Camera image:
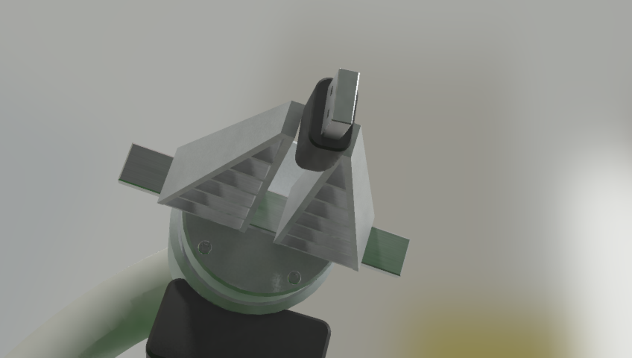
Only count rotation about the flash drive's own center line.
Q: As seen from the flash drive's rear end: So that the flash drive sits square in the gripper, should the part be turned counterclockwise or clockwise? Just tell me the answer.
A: counterclockwise
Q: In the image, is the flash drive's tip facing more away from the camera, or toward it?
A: toward
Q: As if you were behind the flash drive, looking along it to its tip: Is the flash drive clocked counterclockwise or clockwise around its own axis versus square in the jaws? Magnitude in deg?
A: clockwise, 8 degrees
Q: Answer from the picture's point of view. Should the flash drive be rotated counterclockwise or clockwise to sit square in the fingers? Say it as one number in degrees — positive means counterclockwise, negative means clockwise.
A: -8
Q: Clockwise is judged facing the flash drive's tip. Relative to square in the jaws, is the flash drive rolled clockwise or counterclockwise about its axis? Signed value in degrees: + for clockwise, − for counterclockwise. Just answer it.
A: -8
